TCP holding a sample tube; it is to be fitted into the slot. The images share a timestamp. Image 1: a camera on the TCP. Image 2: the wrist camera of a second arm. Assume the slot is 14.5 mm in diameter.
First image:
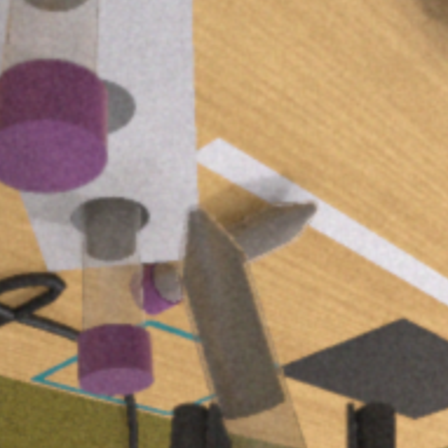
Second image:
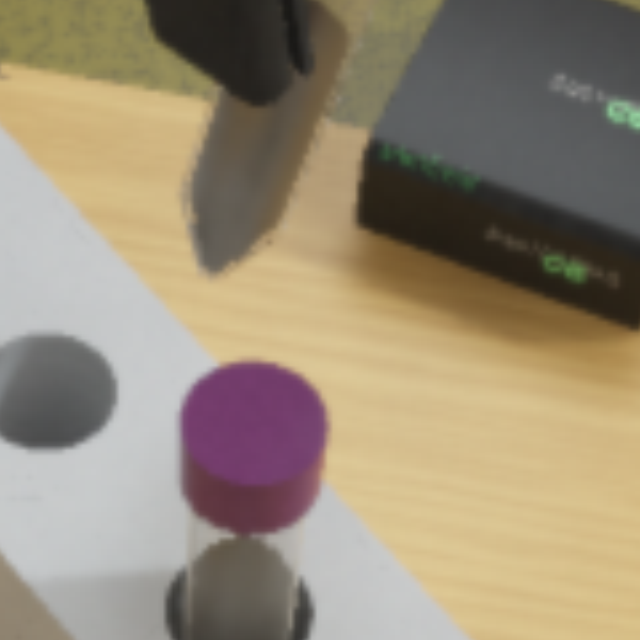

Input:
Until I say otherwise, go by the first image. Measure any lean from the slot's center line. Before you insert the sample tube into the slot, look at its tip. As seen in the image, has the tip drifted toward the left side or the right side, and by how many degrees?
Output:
The left side, 11 degrees
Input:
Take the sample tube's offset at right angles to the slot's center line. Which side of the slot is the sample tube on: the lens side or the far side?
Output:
the far side
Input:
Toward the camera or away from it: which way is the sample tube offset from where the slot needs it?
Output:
Away
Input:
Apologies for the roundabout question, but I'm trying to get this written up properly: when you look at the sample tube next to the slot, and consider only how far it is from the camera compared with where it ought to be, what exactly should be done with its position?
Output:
Move it closer to the camera
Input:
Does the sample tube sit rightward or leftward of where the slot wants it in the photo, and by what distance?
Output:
Rightward, 15.6 mm
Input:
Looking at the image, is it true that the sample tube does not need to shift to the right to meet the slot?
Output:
Yes
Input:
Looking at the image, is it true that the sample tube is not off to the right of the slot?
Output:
No
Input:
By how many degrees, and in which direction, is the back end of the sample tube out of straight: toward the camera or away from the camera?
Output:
5°, away from the camera
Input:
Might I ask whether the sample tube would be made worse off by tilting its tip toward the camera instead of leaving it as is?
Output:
Yes
